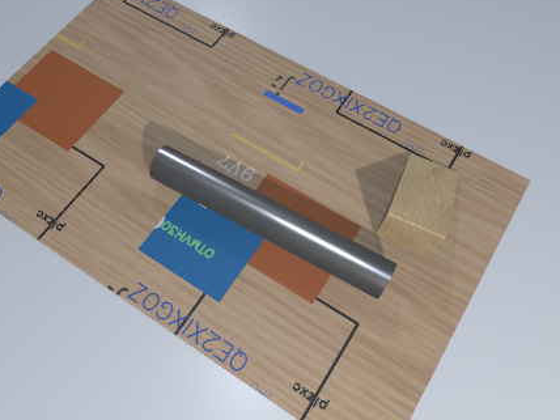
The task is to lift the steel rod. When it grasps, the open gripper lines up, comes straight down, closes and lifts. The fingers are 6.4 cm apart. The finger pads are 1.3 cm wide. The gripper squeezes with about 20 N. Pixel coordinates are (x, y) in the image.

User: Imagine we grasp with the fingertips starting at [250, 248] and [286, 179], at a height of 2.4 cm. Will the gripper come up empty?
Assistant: Yes
